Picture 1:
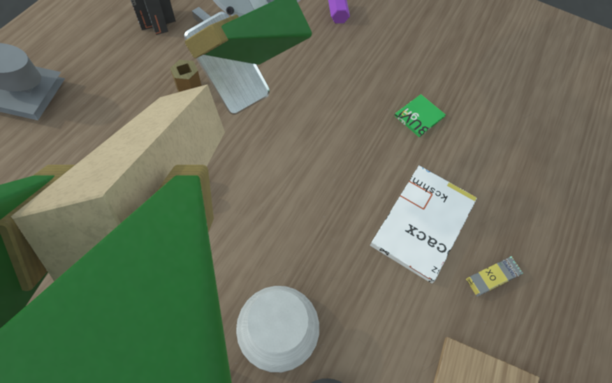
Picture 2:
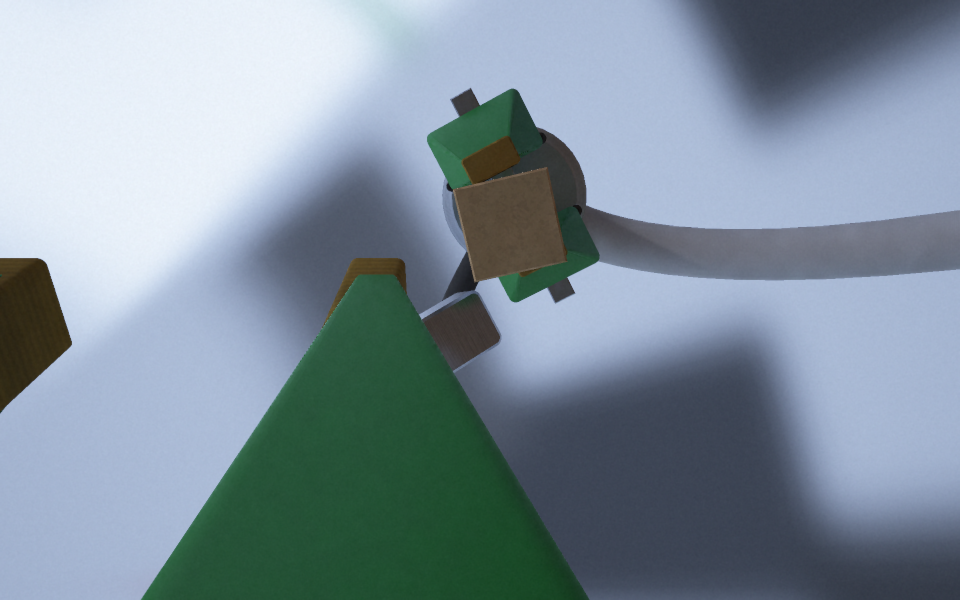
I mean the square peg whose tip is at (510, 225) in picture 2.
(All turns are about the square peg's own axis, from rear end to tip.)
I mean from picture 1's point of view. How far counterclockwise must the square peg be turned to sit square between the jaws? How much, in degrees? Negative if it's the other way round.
-15
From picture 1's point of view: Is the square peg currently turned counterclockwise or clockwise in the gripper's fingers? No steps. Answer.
Counterclockwise
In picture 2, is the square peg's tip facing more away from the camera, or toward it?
Toward
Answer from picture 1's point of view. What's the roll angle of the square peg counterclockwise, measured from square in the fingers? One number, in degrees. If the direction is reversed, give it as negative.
+15
